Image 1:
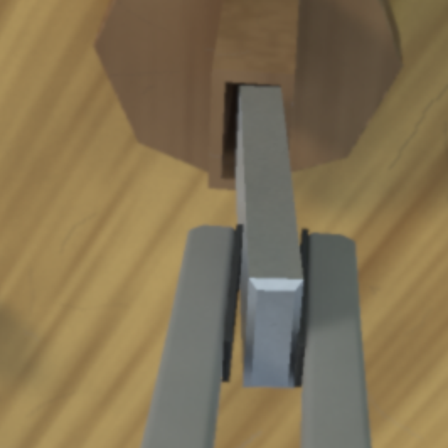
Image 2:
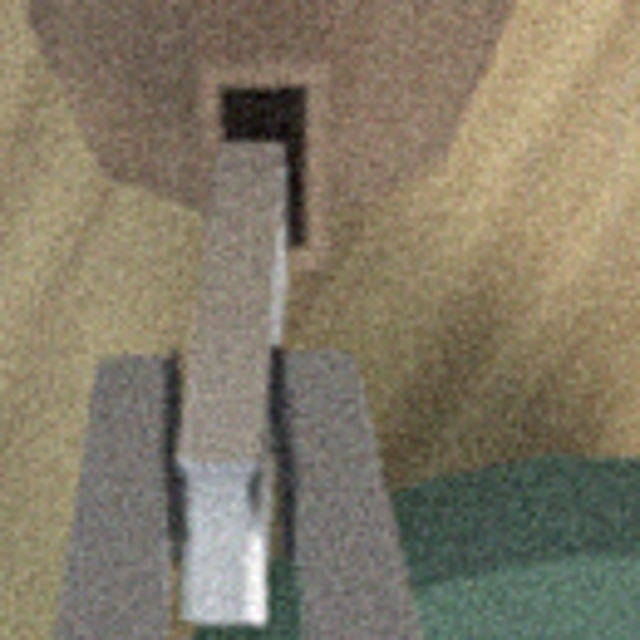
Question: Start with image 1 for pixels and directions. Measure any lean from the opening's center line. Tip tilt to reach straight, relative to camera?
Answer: 5.0° toward the camera.
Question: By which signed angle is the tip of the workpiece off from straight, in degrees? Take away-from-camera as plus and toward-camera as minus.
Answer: +5.0°
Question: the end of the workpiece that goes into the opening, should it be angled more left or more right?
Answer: right
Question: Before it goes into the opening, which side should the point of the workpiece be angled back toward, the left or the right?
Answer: It should be angled back toward the right.
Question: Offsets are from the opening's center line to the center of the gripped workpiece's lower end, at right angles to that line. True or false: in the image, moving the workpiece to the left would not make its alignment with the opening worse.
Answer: True
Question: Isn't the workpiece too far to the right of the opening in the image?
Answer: Yes
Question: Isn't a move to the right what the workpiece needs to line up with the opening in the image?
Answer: No
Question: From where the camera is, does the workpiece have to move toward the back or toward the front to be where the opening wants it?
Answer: back
